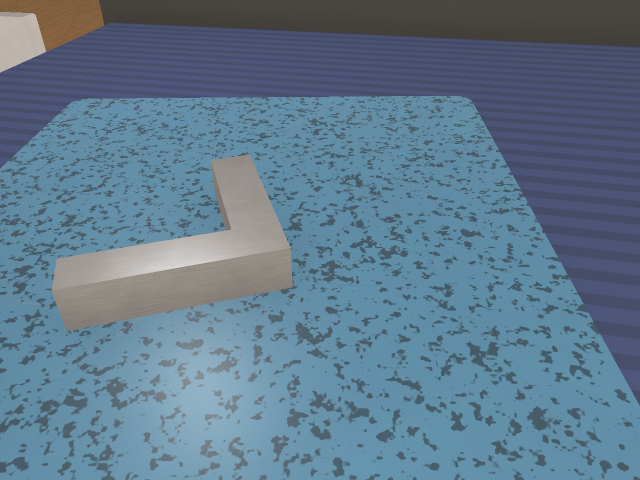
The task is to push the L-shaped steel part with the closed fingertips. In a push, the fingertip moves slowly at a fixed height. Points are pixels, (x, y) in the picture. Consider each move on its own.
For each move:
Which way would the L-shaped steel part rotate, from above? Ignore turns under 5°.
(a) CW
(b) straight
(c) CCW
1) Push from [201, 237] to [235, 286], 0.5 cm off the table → b
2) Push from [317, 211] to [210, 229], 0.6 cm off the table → c
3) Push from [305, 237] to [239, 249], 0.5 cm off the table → b
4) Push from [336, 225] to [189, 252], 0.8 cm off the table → b
